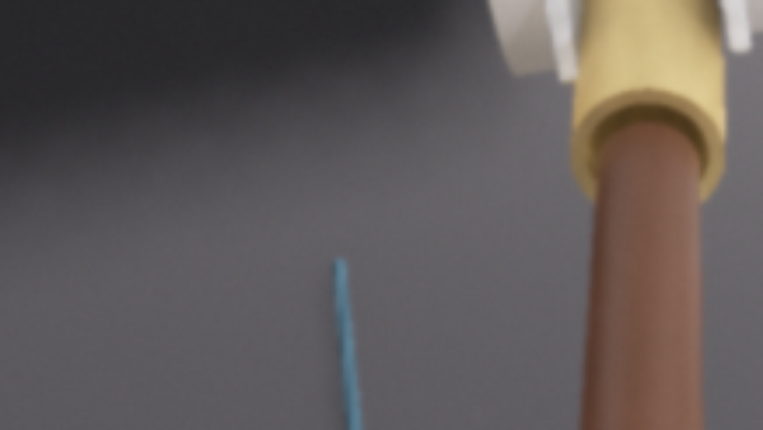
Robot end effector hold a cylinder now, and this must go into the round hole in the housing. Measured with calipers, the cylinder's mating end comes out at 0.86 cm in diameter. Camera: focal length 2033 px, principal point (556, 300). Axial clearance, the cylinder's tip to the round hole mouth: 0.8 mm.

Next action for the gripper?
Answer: It's lined up and straight, so slide it straight in.
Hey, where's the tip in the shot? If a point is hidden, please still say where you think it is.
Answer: (648, 164)
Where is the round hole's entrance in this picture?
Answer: (647, 156)
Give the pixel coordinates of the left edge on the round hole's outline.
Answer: (586, 154)
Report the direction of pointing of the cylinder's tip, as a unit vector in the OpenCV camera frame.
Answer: [0.05, -0.57, 0.82]
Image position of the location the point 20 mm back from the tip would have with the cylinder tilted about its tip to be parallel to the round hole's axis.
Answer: (644, 300)
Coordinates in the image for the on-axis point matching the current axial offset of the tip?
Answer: (647, 160)
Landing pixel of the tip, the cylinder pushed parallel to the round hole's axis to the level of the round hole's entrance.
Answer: (648, 159)
